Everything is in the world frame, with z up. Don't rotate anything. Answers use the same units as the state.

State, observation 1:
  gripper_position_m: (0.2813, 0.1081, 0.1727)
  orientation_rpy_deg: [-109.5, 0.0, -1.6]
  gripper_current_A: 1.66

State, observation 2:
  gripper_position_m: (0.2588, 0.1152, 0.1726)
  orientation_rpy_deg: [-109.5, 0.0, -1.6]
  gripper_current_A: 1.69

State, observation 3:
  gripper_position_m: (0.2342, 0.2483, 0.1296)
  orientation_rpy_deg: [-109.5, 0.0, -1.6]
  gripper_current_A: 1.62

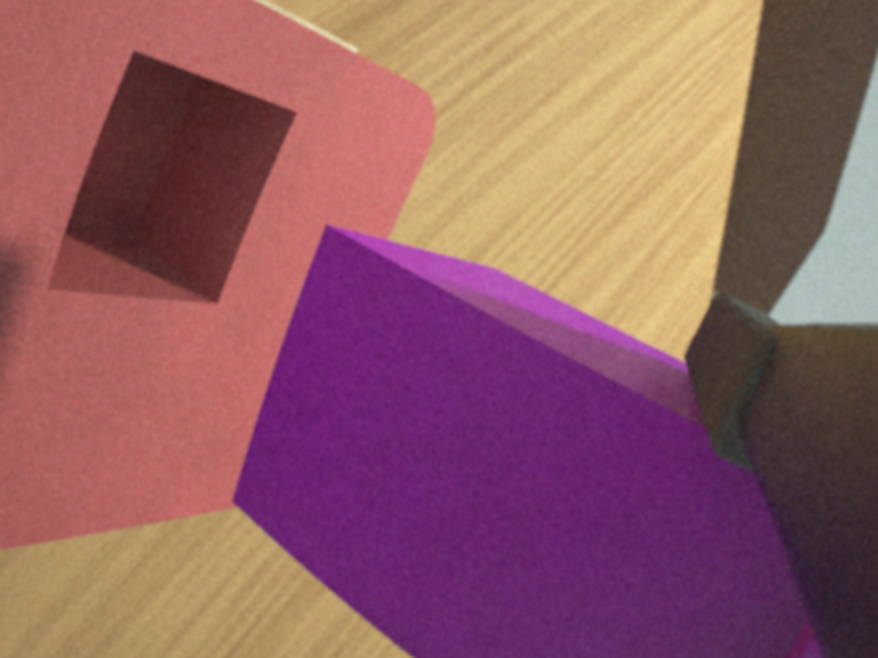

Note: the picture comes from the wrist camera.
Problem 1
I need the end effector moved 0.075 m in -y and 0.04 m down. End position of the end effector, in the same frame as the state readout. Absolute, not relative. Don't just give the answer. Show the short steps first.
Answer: Now at (0.2342, 0.2483, 0.1296)
Move by (0.0000, -0.0750, -0.0400)
x: 0.2342 + 0.0000 = 0.2342
y: 0.2483 - 0.0750 = 0.1733
z: 0.1296 - 0.0400 = 0.0896
Answer: (0.2342, 0.1733, 0.0896)
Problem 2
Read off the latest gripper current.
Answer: 1.62 A
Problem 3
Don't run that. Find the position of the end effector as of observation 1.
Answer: (0.2813, 0.1081, 0.1727)
